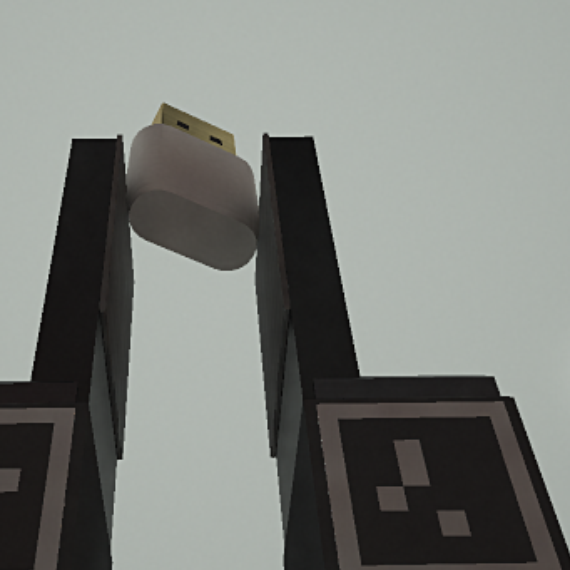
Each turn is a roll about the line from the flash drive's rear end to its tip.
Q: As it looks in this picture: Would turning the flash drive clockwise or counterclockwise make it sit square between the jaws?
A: Counterclockwise
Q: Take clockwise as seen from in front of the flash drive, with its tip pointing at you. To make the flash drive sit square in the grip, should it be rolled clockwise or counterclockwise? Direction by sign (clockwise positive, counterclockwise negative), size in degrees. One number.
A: 27
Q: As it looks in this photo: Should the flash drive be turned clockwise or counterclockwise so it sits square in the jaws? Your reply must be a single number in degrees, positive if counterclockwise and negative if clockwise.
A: 27
